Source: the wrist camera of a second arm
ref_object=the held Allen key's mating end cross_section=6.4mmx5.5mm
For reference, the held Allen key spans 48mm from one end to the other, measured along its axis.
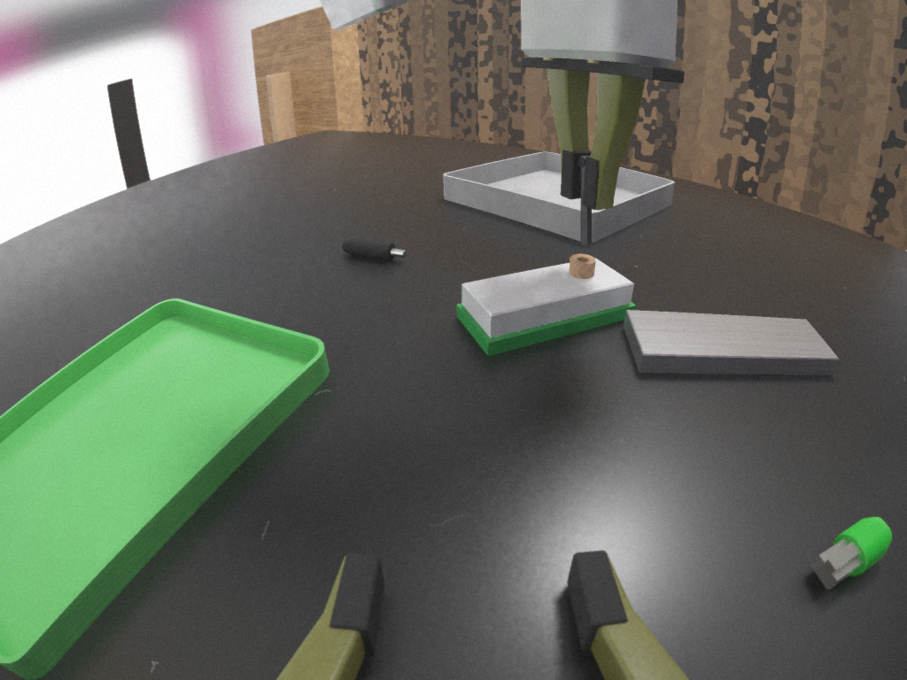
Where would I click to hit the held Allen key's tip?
(586, 244)
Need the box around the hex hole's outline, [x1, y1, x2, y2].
[577, 256, 588, 261]
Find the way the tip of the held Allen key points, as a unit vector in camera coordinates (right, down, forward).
[0.06, 0.93, 0.36]
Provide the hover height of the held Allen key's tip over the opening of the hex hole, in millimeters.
8 mm
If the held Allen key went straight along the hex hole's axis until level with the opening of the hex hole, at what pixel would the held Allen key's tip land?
(584, 258)
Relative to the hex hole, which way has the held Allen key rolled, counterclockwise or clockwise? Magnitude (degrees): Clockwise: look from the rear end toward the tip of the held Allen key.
Hard to tell from this view: somewhere between 11.0° clockwise and 29.0° counterclockwise. I'd look again from closer, or from another side.
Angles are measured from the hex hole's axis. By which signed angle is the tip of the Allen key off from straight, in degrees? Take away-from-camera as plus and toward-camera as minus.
-10.6°
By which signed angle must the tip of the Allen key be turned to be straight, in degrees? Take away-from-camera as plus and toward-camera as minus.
+10.6°
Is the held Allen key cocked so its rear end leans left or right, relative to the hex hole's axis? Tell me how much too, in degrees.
left, 5.0°
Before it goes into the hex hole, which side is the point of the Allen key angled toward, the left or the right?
It's angled toward the right.
